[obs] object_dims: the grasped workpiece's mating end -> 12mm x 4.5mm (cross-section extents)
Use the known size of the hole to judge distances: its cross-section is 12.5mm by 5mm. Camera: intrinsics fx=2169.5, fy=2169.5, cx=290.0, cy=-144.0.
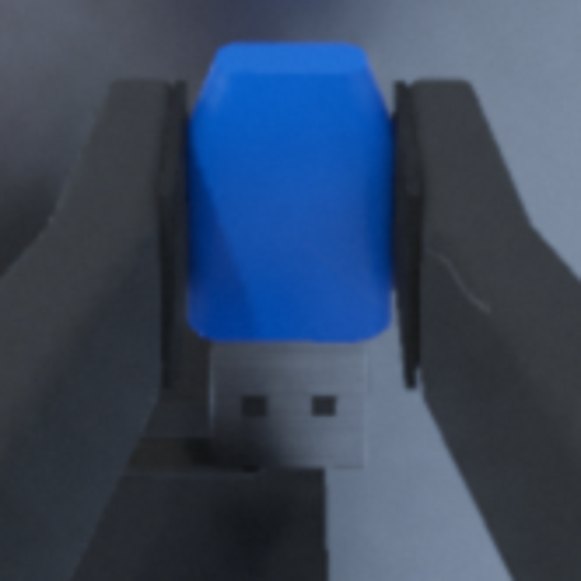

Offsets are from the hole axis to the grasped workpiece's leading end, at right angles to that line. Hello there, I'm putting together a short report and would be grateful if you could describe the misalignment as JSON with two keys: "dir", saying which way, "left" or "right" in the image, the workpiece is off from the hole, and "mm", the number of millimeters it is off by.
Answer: {"dir": "right", "mm": 8.4}
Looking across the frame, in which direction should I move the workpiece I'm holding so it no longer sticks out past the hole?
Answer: To the left.
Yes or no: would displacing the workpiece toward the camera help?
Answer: No
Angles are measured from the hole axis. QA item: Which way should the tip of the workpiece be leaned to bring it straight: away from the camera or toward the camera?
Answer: The tip should be leaned 2.1° toward the camera.
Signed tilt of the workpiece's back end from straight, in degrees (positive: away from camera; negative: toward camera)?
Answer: -2.1°
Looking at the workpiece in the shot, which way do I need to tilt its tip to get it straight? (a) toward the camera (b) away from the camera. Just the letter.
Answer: a
